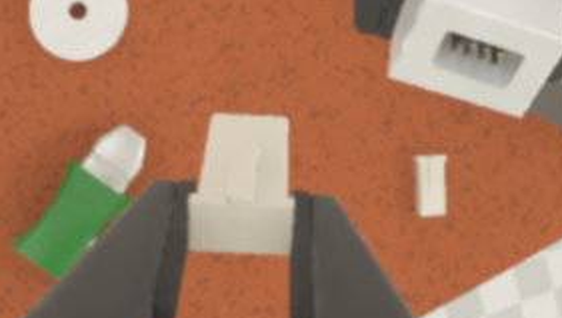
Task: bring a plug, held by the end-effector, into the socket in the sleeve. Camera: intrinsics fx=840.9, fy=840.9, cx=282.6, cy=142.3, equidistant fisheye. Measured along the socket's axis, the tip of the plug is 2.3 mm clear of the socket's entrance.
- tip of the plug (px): [249, 134]
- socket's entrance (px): [477, 60]
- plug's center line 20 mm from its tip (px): [242, 208]
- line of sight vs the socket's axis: 42°
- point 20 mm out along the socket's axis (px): [477, 176]
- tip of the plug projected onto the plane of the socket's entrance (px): [252, 123]
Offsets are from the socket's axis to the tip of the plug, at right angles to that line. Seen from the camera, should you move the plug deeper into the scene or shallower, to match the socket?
Shallower
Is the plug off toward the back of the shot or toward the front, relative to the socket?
Toward the back
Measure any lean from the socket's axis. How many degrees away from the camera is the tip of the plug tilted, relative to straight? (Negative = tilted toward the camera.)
21°
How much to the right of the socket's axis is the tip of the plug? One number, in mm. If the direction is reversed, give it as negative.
-30.0
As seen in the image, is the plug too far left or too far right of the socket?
Too far left
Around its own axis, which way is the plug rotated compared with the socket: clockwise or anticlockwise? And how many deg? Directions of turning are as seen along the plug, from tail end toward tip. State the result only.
anticlockwise, 13°
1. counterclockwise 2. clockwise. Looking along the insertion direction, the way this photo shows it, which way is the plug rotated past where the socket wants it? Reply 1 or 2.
1
